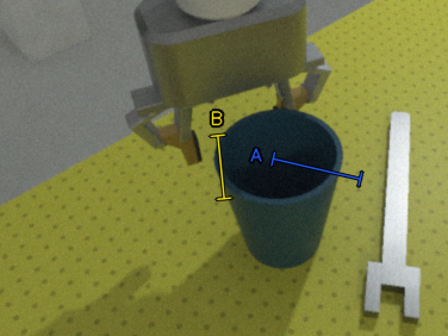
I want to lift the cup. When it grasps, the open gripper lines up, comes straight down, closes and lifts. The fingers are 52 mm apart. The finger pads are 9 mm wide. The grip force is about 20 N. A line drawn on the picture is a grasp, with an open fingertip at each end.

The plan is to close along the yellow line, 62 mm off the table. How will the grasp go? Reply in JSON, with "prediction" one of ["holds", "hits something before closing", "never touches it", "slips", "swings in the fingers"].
{"prediction": "hits something before closing"}
